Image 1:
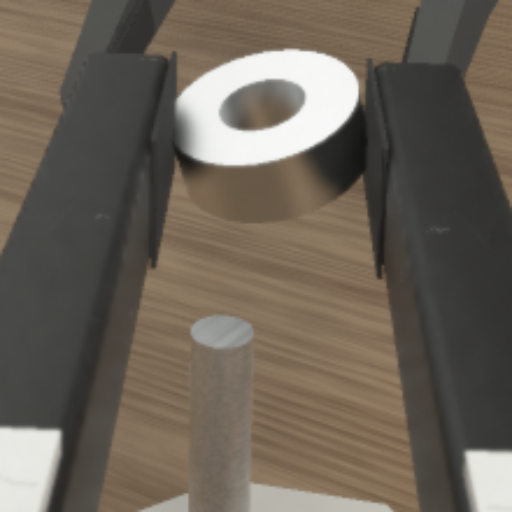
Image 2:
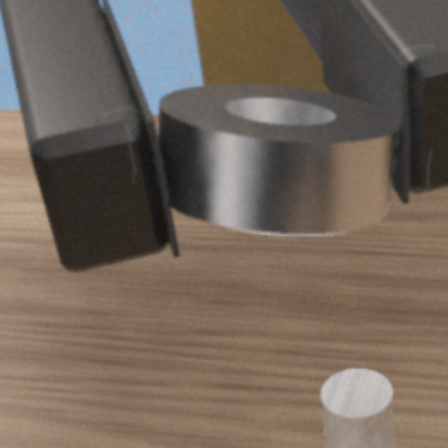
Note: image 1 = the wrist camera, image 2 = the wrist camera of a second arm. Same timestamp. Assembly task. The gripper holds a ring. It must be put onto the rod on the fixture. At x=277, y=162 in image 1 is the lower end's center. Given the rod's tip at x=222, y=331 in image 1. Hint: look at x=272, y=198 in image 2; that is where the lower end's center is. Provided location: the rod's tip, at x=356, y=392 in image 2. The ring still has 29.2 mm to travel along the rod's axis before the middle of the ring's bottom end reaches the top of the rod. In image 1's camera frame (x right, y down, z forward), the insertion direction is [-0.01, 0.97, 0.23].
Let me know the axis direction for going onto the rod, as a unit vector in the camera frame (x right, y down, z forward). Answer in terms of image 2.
[0.08, 0.70, 0.71]

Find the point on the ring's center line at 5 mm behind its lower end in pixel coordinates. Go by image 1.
x=269, y=133

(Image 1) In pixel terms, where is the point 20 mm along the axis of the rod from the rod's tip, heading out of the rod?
x=224, y=206

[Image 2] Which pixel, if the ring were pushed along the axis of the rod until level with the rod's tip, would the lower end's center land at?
x=293, y=383

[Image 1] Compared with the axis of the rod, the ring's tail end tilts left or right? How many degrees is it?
left, 14°

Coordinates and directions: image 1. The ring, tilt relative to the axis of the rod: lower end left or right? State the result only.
right

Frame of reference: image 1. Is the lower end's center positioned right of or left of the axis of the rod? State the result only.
right

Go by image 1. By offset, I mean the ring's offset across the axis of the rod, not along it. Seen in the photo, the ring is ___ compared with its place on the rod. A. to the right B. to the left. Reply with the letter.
A

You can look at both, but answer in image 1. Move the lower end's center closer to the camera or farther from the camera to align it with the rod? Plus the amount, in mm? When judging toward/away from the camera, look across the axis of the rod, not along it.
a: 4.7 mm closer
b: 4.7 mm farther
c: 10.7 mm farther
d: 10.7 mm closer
b

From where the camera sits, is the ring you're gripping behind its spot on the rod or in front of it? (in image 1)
In front

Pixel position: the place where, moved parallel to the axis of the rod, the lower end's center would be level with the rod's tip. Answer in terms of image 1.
x=272, y=350

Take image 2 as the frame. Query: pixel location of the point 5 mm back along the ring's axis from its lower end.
x=276, y=154

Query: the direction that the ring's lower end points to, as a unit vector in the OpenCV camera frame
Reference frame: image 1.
[0.24, 0.87, 0.42]

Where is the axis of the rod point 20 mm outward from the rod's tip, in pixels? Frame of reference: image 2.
x=350, y=270

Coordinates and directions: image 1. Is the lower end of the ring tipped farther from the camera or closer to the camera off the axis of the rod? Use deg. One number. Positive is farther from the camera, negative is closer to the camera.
13

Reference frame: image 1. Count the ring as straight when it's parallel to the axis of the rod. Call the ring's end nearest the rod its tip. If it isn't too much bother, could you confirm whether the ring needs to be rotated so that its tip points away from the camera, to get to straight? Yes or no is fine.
No

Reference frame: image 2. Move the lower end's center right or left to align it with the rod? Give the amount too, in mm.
right, 8.3 mm

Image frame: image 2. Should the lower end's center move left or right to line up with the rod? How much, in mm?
right, 8.3 mm

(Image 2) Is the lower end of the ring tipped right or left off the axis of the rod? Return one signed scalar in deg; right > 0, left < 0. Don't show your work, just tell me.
-10

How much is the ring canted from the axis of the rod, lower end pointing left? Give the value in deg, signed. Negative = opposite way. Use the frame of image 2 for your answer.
10
